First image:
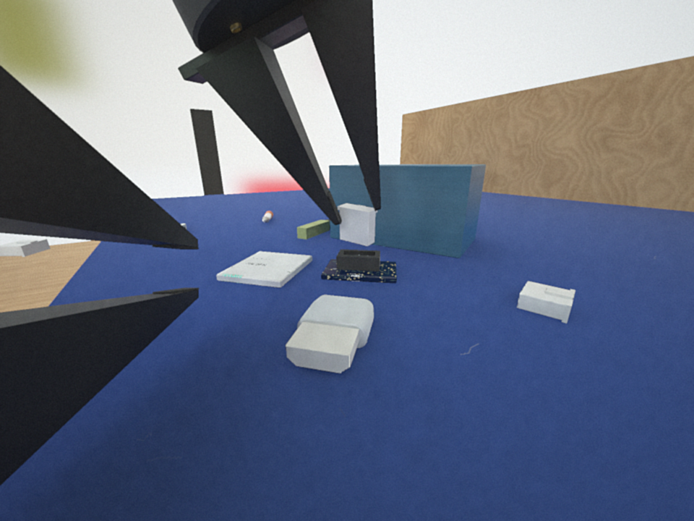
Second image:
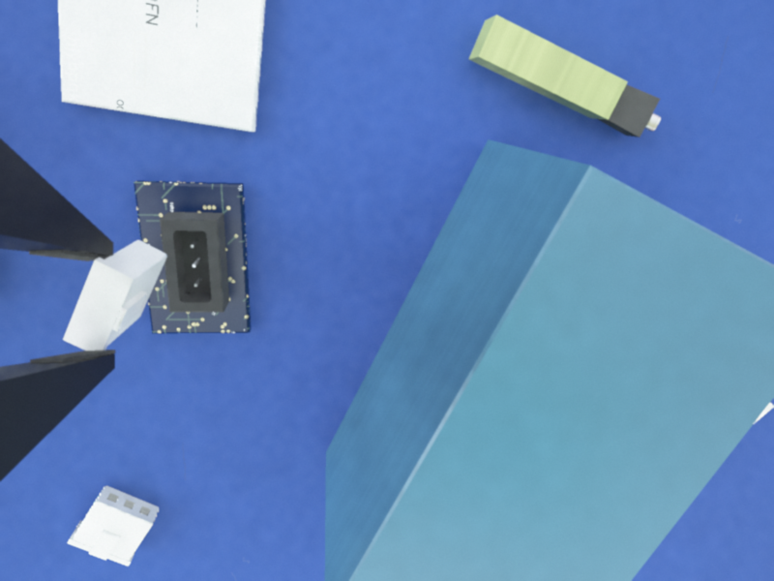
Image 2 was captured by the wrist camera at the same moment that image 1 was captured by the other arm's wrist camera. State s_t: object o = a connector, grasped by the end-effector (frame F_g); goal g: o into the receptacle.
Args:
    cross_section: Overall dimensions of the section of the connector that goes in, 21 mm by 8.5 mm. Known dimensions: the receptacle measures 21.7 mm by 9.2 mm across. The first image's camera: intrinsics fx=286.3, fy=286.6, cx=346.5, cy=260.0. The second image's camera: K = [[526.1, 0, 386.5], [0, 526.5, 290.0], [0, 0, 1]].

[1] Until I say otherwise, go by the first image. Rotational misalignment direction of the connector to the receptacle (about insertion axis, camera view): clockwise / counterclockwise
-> clockwise
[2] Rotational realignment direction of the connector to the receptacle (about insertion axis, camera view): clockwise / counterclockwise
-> counterclockwise
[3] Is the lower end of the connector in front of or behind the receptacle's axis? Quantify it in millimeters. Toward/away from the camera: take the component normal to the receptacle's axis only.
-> In front, 11.1 mm
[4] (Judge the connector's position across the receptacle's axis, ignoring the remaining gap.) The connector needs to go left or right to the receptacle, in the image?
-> Right
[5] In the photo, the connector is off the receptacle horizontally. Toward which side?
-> The left side
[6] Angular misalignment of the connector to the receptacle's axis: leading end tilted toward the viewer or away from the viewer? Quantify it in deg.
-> Away, 6 degrees
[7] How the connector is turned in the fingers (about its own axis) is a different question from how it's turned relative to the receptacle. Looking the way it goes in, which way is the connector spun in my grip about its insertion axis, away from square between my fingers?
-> Clockwise
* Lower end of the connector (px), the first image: (356, 240)
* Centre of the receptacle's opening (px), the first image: (358, 253)
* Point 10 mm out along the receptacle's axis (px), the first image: (359, 238)
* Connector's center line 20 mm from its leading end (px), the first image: (357, 209)
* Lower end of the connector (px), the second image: (138, 279)
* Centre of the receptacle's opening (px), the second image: (192, 267)
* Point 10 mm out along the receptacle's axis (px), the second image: (183, 278)
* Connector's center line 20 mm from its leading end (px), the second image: (99, 308)
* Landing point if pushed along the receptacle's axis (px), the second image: (152, 266)
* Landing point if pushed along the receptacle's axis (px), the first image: (356, 258)
